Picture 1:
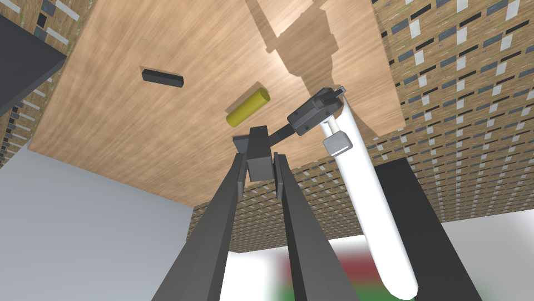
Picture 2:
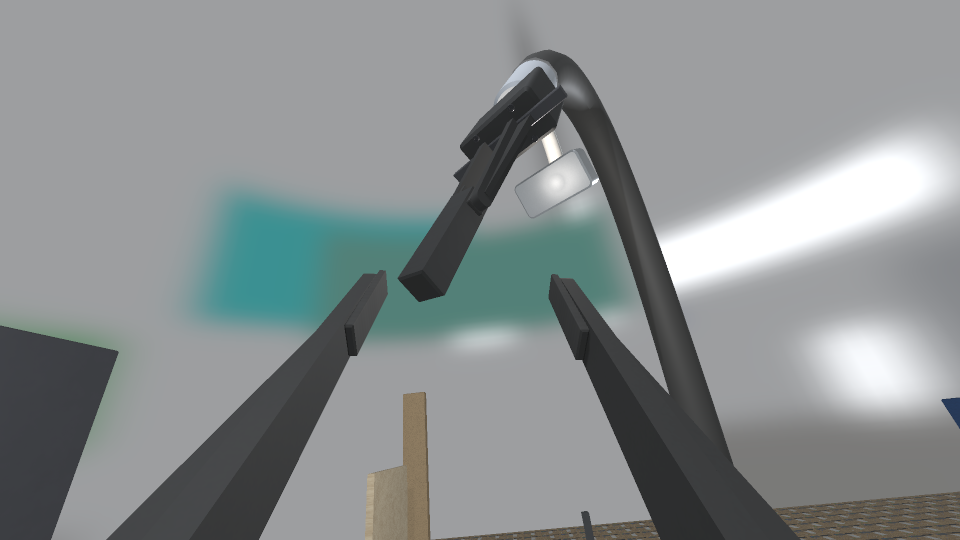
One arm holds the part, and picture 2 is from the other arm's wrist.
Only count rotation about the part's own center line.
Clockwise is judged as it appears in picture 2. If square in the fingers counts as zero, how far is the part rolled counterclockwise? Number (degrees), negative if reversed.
-10

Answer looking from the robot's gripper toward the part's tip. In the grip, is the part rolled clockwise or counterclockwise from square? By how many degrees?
Counterclockwise, 10°

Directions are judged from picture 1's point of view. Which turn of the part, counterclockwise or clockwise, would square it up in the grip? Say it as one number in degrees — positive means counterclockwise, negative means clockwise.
-10

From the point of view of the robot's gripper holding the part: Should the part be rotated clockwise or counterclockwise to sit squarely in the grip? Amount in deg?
Clockwise, 10°
